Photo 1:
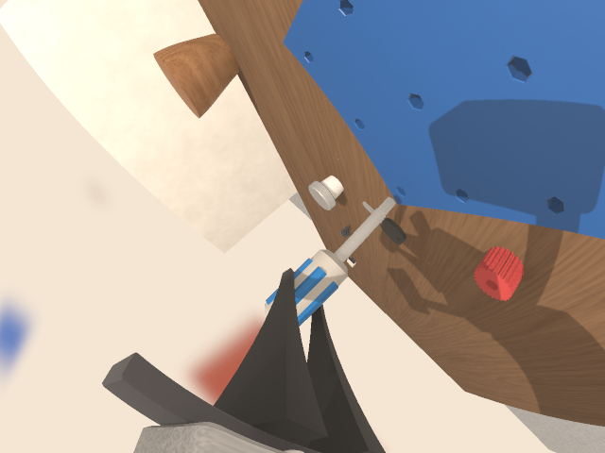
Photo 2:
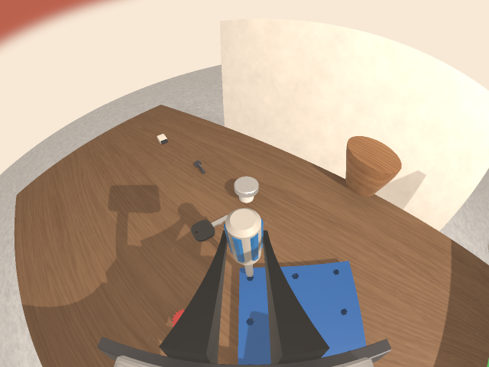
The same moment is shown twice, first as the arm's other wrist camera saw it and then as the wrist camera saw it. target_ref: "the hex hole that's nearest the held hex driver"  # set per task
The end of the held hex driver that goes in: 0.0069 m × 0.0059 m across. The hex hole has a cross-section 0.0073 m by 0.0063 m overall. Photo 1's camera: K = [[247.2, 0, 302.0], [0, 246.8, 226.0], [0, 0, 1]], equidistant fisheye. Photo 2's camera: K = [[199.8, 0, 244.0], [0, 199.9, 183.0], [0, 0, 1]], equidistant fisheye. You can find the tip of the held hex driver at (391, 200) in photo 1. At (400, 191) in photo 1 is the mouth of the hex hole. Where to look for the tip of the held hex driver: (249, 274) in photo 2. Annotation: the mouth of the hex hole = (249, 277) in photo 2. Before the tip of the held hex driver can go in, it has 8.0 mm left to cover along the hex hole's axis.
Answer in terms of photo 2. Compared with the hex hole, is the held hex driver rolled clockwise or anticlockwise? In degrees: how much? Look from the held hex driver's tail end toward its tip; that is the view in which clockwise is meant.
Can't tell exactly from this view: probably between 18° clockwise and 12° anticlockwise. I'd look again from closer, or from another side.

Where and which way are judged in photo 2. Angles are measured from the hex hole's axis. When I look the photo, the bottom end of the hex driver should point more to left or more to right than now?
left

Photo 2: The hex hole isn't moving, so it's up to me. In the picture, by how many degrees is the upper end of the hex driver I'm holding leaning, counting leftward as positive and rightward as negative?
4°

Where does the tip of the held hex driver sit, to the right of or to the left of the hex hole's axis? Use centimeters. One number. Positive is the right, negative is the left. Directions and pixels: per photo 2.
-0.03
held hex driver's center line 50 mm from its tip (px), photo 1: (331, 265)
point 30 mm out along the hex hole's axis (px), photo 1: (365, 225)
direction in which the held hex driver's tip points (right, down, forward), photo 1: [0.71, -0.70, 0.12]
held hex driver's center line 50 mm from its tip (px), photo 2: (246, 251)
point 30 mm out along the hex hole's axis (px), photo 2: (250, 265)
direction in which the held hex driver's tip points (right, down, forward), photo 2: [0.06, 0.71, 0.70]
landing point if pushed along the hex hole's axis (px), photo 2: (249, 276)
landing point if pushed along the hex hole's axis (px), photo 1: (400, 192)
